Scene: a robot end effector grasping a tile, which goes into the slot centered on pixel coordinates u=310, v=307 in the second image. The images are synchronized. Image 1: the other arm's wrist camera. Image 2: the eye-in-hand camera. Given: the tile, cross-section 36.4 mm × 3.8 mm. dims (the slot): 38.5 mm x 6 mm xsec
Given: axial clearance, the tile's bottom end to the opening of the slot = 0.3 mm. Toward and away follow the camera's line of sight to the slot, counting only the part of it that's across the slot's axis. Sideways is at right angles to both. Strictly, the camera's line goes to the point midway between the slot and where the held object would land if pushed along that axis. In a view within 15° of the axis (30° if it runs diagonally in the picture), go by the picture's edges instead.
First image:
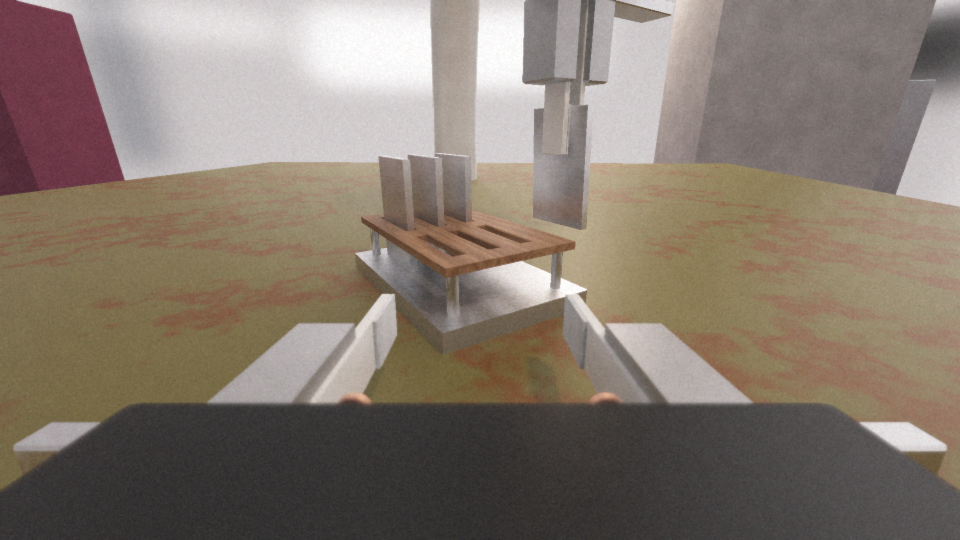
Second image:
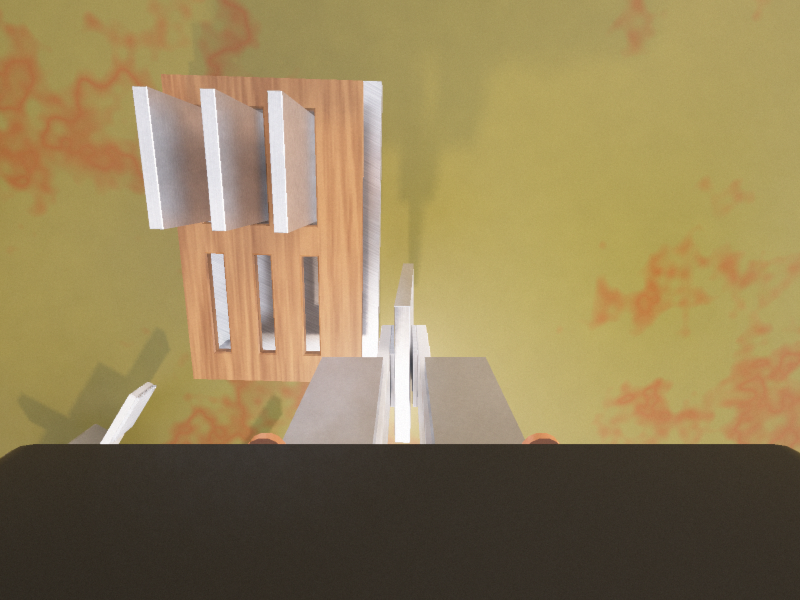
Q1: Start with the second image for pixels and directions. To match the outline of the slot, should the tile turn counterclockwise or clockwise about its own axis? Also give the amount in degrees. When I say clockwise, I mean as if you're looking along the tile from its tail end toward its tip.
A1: Clockwise, 1.7°
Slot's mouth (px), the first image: (501,233)
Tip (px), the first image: (558,223)
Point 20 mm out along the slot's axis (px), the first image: (502,192)
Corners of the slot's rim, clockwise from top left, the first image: (476,226), (485,224), (531,241), (520,243)
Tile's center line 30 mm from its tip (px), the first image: (559,165)
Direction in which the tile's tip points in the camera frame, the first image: [0.04, 0.93, 0.36]
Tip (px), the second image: (408,310)
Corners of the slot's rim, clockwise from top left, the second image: (301,256), (317,256), (319,354), (304,354)
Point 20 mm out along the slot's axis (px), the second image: (297,323)
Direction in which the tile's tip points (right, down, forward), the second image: [0.04, -0.25, 0.97]
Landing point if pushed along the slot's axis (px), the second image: (408,310)
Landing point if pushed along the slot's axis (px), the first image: (557,223)

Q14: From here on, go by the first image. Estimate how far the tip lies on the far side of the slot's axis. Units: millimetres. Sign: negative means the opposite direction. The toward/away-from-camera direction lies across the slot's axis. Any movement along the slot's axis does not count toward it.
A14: 23

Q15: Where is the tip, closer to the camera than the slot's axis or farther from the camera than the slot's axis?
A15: Farther
